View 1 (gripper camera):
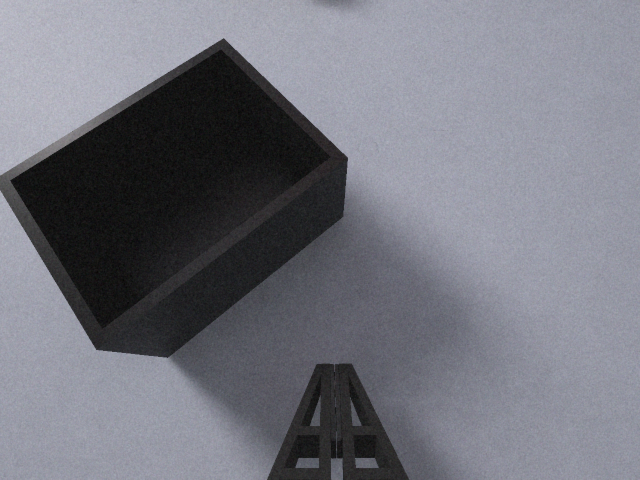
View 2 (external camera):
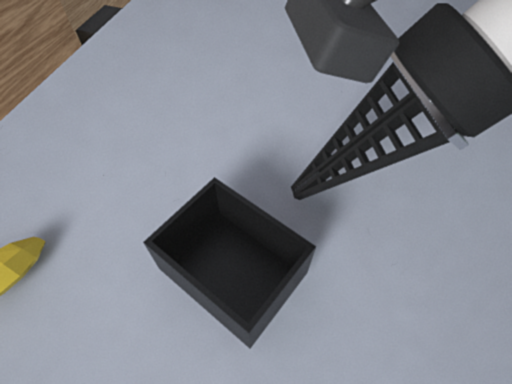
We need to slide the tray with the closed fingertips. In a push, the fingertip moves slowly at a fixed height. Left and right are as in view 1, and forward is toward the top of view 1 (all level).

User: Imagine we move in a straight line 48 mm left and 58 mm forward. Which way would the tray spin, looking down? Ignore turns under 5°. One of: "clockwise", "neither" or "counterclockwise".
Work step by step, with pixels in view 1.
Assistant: The push goes from [334, 372] to [215, 222].
In view 1, it goes mostly up.
The center of mass is at [199, 206]. Projected to the push's height, it's at [203, 211].
The push's line passes through the center of mass.
Pushing up, through the center of mass, slides it with almost no turn.
Answer: neither
